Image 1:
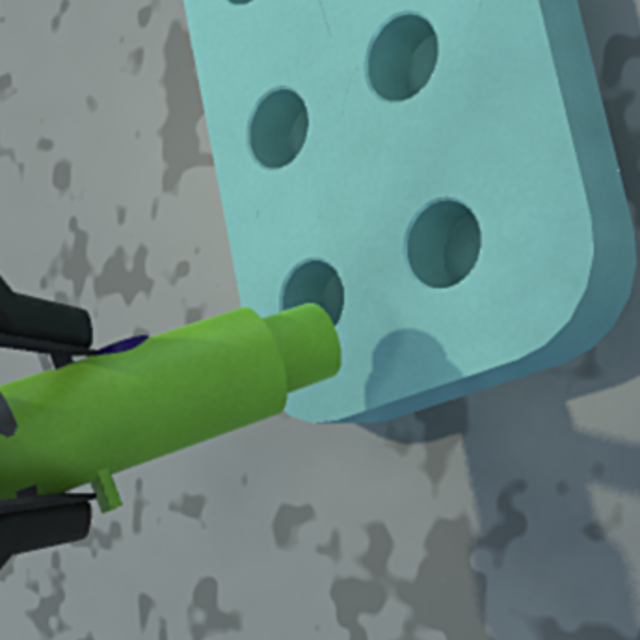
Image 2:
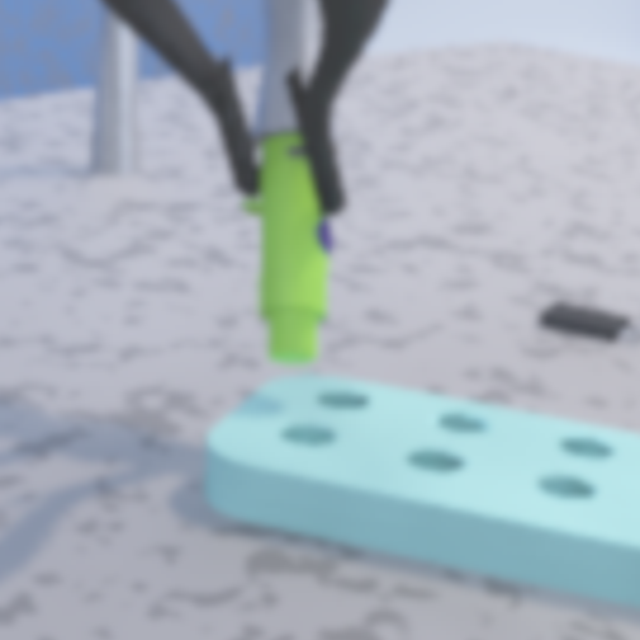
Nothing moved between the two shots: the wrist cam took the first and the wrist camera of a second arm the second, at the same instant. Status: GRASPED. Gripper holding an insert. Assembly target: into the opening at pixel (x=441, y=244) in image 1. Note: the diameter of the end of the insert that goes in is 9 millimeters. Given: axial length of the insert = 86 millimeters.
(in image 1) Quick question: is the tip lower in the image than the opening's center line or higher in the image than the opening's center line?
Lower
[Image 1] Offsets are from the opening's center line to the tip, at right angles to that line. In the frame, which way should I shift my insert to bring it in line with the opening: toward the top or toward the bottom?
top
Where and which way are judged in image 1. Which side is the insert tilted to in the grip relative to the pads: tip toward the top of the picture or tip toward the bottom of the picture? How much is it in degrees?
Up, 19°
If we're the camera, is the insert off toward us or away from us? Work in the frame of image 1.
away from us
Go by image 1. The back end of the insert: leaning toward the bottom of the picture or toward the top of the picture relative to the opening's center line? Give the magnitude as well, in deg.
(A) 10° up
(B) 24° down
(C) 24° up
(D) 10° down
B
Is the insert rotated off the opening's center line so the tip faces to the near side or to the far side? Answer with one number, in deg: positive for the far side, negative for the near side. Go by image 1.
-22
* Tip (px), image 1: [322, 339]
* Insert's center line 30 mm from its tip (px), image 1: [78, 423]
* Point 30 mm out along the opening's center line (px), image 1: [266, 205]
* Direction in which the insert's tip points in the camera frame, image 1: [0.88, -0.33, 0.35]
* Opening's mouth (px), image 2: [307, 434]
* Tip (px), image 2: [292, 359]
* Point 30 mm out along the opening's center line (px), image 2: [319, 270]
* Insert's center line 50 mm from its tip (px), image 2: [295, 106]
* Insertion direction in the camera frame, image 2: [-0.01, 0.92, 0.39]
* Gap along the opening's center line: 8.8 mm
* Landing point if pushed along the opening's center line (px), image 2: [288, 403]
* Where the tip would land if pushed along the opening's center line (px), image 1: [368, 344]
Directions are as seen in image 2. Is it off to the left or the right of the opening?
left
